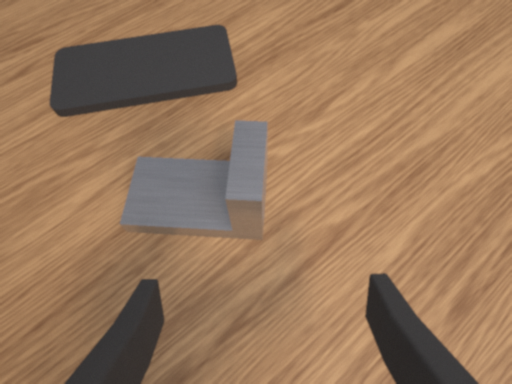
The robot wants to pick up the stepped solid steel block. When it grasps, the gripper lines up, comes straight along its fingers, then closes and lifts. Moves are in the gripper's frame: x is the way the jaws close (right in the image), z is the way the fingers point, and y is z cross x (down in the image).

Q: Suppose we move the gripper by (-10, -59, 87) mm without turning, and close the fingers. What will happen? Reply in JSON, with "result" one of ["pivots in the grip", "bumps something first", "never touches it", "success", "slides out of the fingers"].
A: {"result": "never touches it"}

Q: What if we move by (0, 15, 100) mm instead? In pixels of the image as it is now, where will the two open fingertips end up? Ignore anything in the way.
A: (203, 217) and (320, 214)
